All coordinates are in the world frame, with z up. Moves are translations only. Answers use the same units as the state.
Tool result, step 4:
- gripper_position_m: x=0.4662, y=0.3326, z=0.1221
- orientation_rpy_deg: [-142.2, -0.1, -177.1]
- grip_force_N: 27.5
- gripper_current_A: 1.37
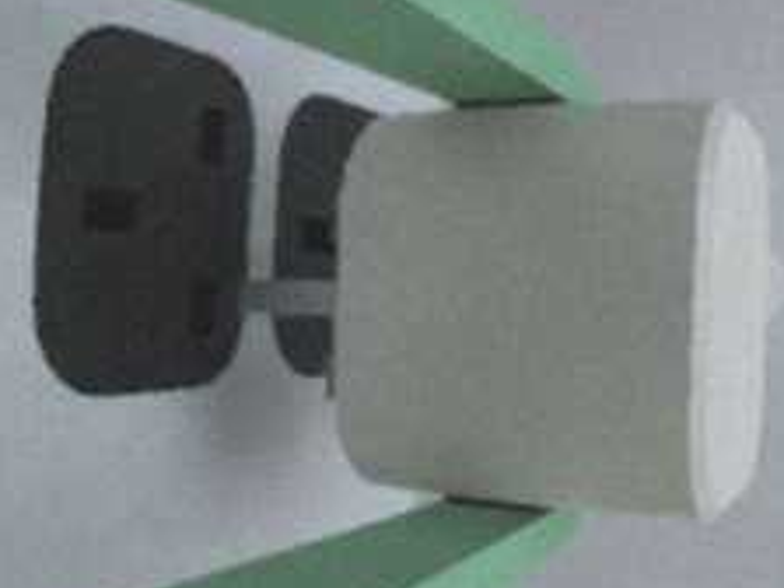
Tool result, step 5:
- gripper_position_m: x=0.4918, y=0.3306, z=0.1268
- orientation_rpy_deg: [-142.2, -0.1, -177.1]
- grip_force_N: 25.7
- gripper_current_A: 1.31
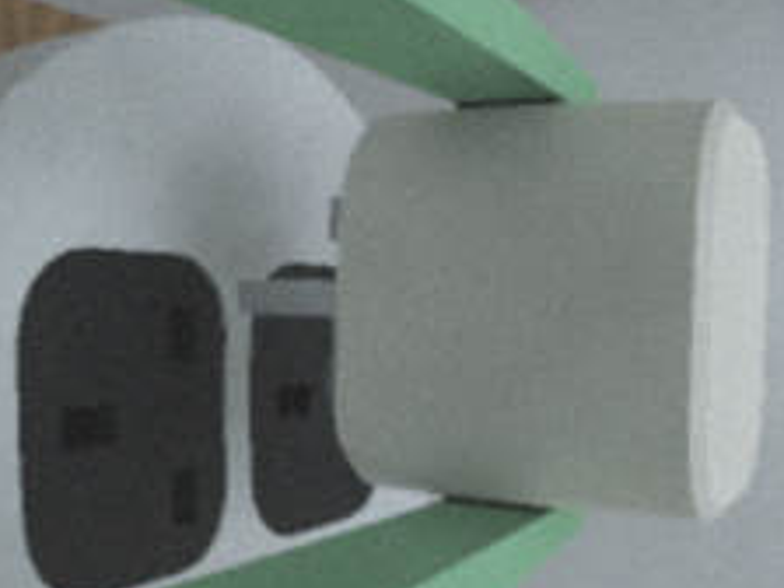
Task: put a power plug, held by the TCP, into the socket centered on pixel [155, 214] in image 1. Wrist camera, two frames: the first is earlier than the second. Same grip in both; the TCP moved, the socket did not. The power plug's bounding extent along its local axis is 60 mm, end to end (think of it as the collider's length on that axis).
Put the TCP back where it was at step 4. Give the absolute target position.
x=0.4662, y=0.3326, z=0.1221
